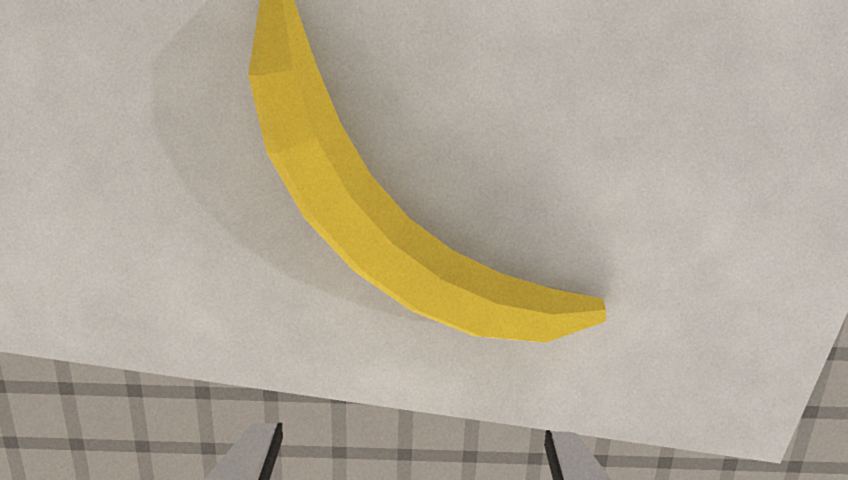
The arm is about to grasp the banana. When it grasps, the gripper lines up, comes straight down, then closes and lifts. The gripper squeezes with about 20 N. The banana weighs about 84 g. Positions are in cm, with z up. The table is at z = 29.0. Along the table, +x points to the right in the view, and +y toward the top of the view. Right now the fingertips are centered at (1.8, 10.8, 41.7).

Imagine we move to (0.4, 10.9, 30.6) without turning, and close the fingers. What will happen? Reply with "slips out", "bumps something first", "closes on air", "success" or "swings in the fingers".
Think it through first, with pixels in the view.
Open fingertips: (306, 245) and (459, 250)
Their height above the table: 1.6 cm
Way in: clear.
The fingers overlap it by 1.1 cm from their tips.
They meet a corner or a slope.
That's too steep for friction to hold.
Answer: slips out

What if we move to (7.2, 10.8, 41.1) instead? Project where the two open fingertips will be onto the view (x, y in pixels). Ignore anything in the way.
(523, 414) and (775, 421)

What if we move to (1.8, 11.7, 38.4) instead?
(305, 326) and (526, 332)
